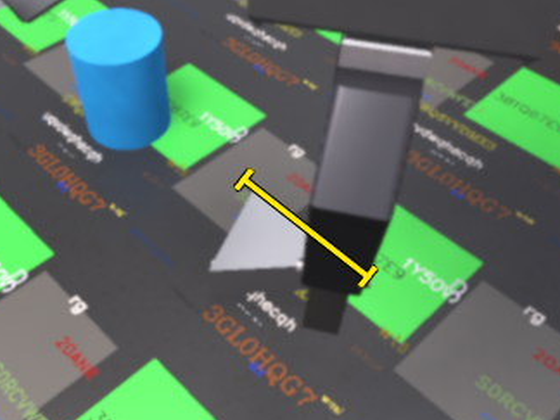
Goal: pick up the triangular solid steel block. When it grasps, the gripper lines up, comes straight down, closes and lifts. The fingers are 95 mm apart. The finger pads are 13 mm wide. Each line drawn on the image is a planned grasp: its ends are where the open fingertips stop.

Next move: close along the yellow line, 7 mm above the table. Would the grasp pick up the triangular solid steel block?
No
